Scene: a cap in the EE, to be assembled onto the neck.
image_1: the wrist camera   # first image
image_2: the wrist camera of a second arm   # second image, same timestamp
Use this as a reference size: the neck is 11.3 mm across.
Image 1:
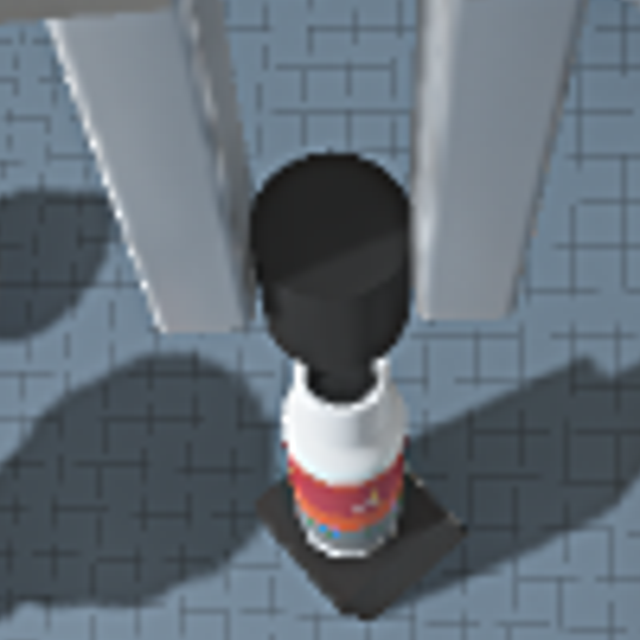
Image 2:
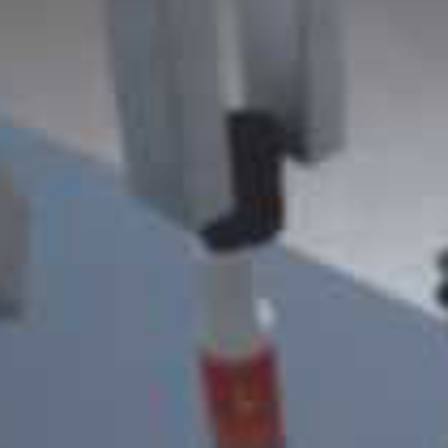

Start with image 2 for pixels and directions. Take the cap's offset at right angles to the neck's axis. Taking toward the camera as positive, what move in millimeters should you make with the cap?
-4 mm

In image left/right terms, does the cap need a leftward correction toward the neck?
Yes

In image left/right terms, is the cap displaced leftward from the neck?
No
